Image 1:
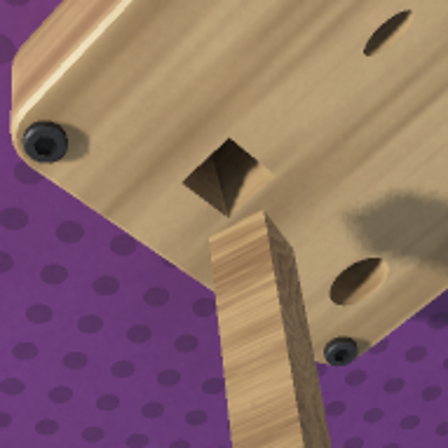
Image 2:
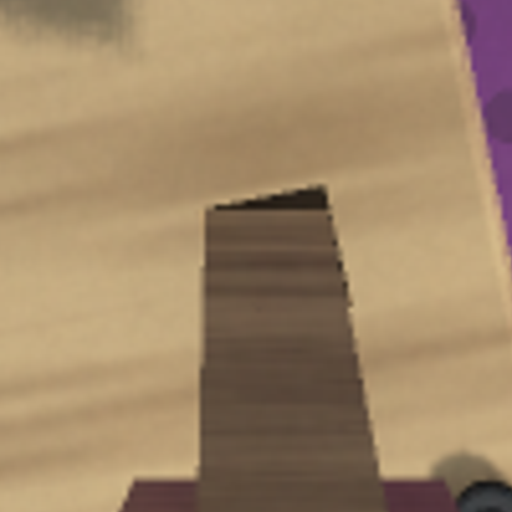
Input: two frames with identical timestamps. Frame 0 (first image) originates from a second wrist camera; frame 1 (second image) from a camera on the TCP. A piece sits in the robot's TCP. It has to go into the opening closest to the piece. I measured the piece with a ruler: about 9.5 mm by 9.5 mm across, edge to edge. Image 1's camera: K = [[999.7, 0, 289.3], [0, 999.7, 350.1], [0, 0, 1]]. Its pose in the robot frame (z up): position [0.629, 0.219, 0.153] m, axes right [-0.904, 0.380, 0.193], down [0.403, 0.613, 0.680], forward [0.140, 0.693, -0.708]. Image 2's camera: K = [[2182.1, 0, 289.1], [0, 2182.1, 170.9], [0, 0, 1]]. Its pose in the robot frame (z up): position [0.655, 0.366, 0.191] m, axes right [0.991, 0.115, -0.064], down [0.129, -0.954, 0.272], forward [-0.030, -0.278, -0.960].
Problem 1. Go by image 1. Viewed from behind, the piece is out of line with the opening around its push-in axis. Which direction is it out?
Clockwise
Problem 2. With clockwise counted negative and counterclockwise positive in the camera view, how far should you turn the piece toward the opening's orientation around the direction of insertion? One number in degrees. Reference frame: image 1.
+13°
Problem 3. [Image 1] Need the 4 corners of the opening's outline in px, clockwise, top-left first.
(180, 182), (229, 137), (276, 176), (228, 218)
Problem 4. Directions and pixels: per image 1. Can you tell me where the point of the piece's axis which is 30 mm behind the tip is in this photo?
(274, 391)
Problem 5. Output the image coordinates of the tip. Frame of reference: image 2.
(266, 266)
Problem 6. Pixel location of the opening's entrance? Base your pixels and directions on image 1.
(228, 179)
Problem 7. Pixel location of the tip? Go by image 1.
(251, 240)
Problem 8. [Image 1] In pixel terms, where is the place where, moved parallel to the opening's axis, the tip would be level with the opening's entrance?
(238, 194)
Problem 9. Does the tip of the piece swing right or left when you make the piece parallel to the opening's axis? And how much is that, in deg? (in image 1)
left, 5°
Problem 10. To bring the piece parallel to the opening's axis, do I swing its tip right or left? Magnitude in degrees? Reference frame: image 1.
left, 5°
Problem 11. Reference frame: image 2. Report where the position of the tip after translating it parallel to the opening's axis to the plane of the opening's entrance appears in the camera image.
(277, 219)
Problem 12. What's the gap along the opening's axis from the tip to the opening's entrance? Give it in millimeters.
12 mm
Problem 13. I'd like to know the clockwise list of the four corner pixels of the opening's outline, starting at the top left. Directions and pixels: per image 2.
(196, 209), (324, 184), (352, 307), (226, 331)
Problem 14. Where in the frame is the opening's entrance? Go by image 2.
(274, 258)
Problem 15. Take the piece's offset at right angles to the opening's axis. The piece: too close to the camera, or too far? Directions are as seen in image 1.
Too far
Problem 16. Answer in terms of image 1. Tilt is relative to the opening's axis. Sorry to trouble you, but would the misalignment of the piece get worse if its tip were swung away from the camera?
No
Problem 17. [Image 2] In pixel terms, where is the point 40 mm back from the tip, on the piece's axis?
(280, 456)
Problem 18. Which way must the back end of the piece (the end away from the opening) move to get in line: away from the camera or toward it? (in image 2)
Away from the camera
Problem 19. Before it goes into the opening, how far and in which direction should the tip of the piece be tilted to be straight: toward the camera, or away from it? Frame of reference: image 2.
3° toward the camera
